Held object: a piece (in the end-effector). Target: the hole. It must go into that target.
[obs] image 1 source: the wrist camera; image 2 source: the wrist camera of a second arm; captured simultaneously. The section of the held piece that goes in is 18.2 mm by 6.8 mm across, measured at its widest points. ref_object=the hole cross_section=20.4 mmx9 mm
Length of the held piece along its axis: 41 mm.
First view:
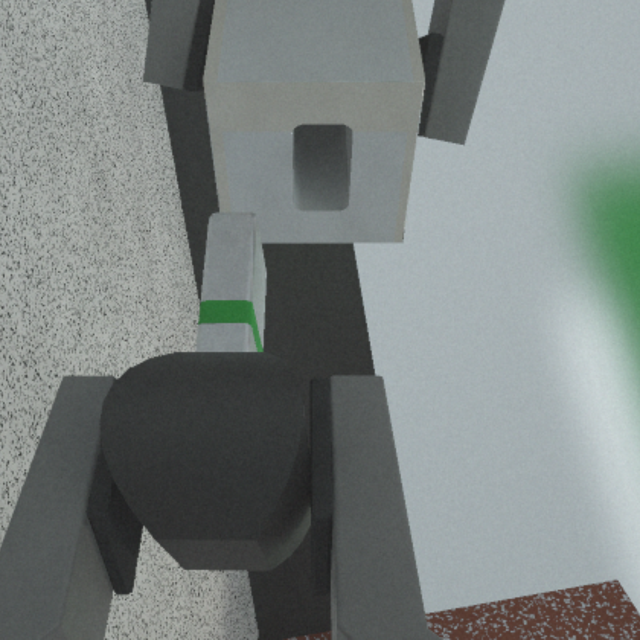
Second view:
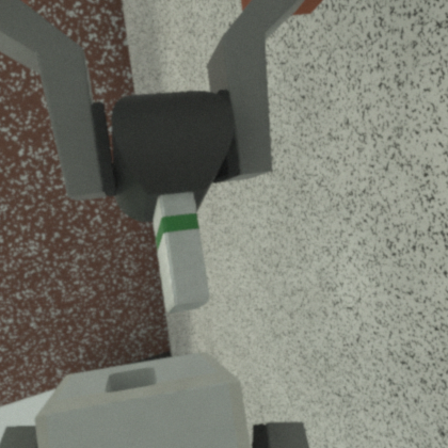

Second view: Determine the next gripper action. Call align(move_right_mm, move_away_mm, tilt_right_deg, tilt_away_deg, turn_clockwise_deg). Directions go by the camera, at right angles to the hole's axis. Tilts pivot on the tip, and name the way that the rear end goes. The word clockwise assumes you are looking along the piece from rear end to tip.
align(-12.2, -4.1, 0, -7, 2)
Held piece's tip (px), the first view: [239, 242]
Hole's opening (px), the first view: [321, 170]
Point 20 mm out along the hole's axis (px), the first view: [323, 280]
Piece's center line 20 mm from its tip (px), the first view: [230, 377]
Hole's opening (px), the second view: [131, 378]
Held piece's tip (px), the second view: [187, 307]
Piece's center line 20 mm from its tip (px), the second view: [172, 209]
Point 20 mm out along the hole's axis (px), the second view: [117, 270]
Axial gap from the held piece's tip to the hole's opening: 11.1 mm
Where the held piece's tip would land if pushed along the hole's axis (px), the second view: [195, 364]
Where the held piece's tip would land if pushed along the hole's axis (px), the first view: [244, 185]
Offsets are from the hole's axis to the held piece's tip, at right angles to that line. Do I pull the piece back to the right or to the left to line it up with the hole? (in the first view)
right
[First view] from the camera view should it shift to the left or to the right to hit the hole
to the right
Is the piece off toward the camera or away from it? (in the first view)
away
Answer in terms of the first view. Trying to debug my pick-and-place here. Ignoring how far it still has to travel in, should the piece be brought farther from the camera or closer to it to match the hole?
Closer
